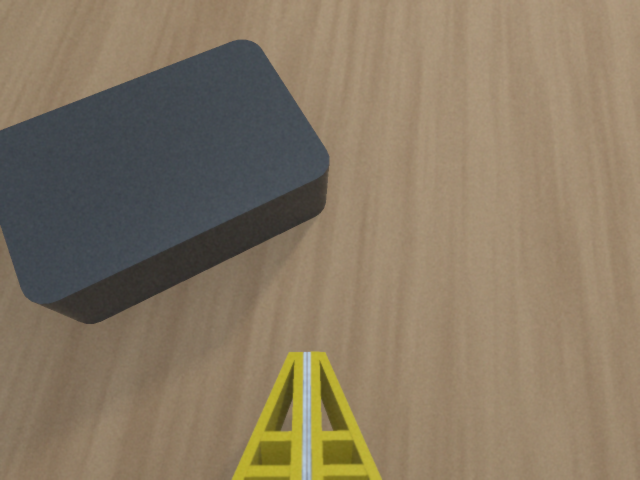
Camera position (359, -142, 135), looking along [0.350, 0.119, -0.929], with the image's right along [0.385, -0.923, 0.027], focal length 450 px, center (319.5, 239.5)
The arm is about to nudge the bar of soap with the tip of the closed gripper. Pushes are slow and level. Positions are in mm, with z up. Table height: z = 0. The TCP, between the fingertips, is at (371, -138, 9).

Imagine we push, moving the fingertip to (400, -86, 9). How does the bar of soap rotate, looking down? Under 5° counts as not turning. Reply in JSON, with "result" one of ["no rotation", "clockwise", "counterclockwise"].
{"result": "no rotation"}

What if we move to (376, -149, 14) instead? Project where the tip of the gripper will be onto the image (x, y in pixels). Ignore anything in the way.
(354, 364)

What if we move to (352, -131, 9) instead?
(255, 429)

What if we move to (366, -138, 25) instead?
(298, 382)
